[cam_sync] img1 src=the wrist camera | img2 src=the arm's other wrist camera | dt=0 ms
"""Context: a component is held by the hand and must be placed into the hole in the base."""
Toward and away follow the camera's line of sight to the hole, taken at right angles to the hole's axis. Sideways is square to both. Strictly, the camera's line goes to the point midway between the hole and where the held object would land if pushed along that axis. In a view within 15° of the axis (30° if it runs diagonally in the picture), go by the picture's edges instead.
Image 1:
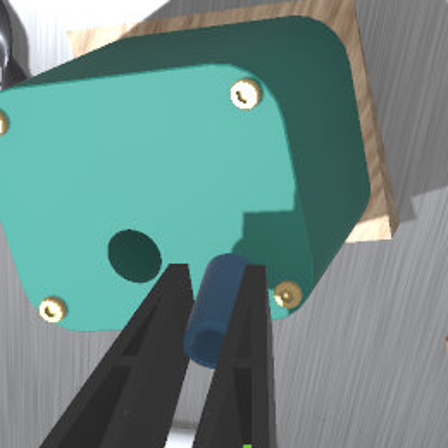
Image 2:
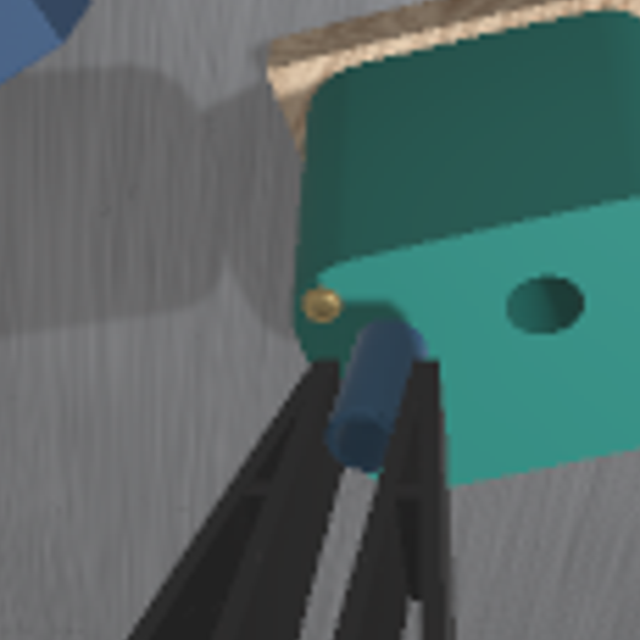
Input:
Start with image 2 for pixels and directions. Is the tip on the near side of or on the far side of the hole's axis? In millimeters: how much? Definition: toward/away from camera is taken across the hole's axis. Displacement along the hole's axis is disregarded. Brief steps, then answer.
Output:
Image 2: tip at (391, 349), hole at (545, 306)
Image 1: tip at (232, 276), hole at (134, 256)
Let g be the gap along the axis, d the offset away from image 2's camera, and s the offset to the right in image 2
s ≈ -20.7 mm
In image 2 it looks 3.0 mm out along the axis: 0.68 g + 0.73 d + 0.06 s = 3.0
In image 1 it looks -10.0 mm out along the axis: 0.55 g - 0.57 d + 0.6 s = -10.0
Solving: g = 5.3 mm, d = 0.9 mm
Answer: 0.9 mm to the far side
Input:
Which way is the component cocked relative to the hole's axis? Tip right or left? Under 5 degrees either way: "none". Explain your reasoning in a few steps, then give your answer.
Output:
Tip at (391, 349)
20 mm back along its center line: (364, 442)
If it were straight, that would be at (393, 464)
The difference has a component of 26.4 px left
At about 8.27 px/mm, that's 26.4 / 8.27 = 3.2 mm
Its back end leans asin(3.2 / 20) = 9° that way, so its tip points right
Answer: Right
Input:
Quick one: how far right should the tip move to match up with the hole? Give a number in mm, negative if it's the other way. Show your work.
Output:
Tip at (391, 349), hole at (545, 306)
Gap along the axis ≈ 5.4 mm
Pushed straight in, it lands at (391, 321)
Its miss has a component of 154.9 px left
Scale that way ≈ 7.49 px/mm
Offset = 154.9 / 7.49 = 20.7 mm
Answer: 20.7
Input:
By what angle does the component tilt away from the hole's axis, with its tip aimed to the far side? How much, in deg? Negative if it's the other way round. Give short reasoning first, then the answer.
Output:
Tip at (391, 349)
20 mm back along its center line: (364, 442)
If it were straight, that would be at (393, 464)
The difference has a component of 20.9 px to the near side
At about 5.59 px/mm, that's 20.9 / 5.59 = 3.7 mm
Its back end leans asin(3.7 / 20) = 11° that way, so its tip points to the far side
Answer: 11
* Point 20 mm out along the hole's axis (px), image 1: (84, 301)
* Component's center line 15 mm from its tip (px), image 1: (217, 327)
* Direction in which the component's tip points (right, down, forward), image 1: [0.03, -0.61, 0.79]
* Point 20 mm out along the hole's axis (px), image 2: (559, 414)
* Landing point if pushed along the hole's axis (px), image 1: (242, 264)
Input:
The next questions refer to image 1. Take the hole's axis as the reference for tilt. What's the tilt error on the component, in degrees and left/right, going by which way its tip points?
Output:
14° left
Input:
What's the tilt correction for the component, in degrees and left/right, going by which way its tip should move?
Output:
14° right
